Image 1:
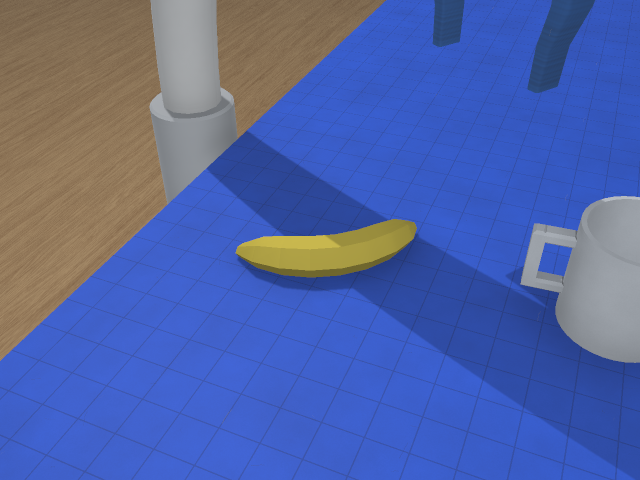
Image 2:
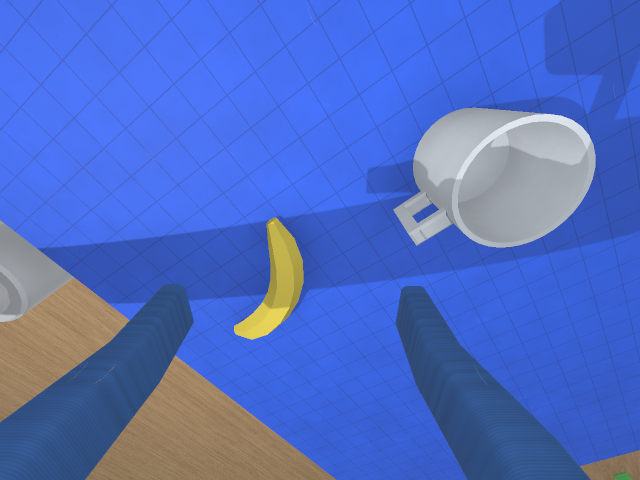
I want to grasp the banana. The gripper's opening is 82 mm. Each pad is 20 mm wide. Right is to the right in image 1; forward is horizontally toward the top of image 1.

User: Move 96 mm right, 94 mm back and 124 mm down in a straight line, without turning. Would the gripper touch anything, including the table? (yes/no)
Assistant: yes
